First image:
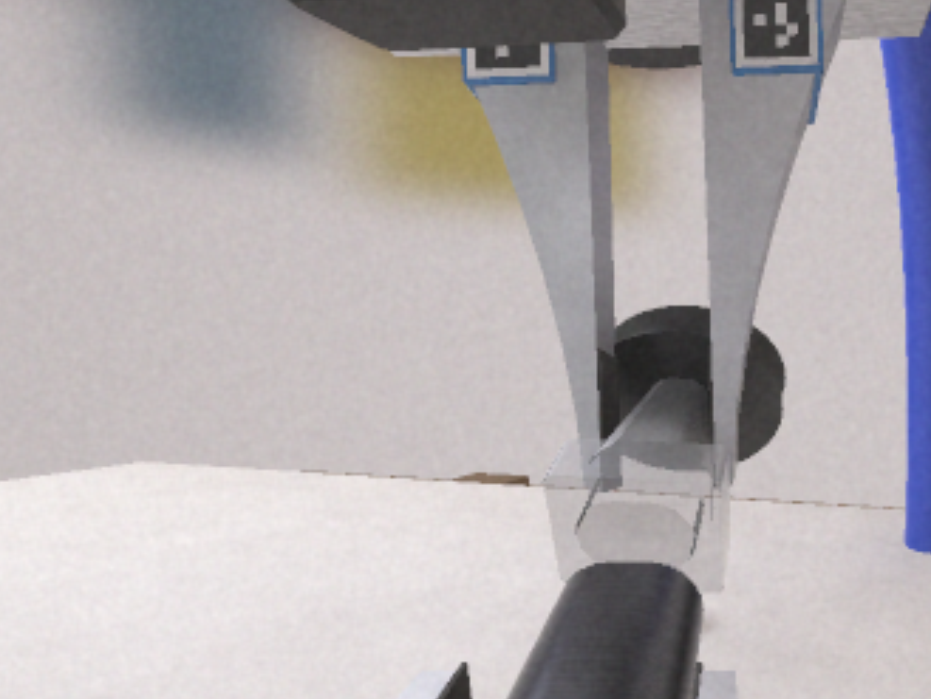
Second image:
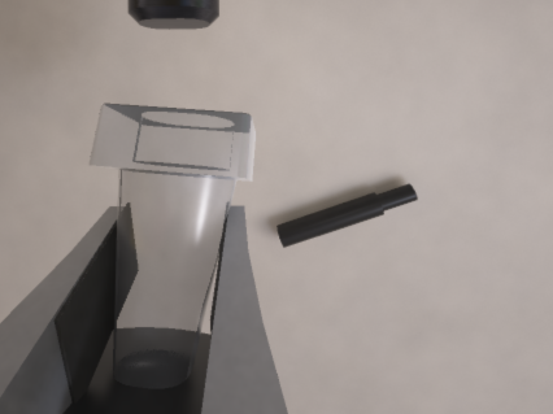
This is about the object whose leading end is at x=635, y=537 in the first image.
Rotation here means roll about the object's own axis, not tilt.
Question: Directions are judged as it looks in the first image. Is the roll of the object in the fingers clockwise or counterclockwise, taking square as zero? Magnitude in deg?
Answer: 2.0° clockwise
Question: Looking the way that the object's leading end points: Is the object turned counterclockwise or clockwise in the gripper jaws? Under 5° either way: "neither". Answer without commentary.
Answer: neither
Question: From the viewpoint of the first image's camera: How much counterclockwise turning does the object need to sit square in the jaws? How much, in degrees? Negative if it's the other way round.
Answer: 2.0
